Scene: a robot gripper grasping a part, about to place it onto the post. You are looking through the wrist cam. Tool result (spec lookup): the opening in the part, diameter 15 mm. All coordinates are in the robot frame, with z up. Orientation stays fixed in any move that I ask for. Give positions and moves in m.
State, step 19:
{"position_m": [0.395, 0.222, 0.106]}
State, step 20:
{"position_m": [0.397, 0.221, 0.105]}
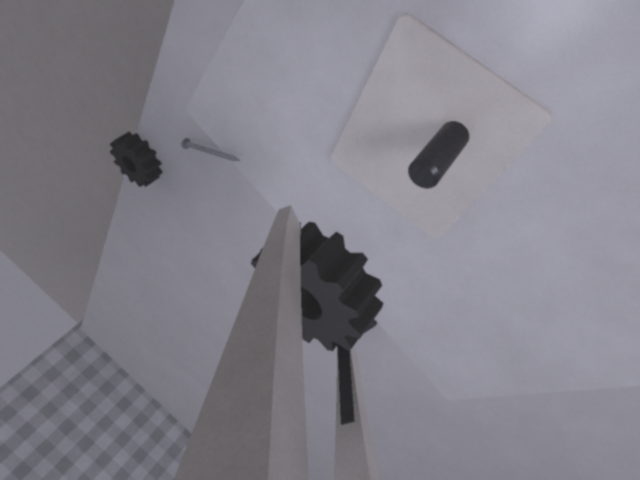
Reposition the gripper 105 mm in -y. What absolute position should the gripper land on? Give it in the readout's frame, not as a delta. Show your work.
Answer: Now at [0.397, 0.221, 0.105]
Move by [0.000, -0.105, 0.000]
x: 0.397 + 0.000 = 0.397
y: 0.221 - 0.105 = 0.116
z: 0.105 + 0.000 = 0.105
Answer: [0.397, 0.116, 0.105]
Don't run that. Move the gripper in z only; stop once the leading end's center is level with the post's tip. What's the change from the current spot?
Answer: [0.000, 0.000, -0.062]
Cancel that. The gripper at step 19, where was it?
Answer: [0.395, 0.222, 0.106]
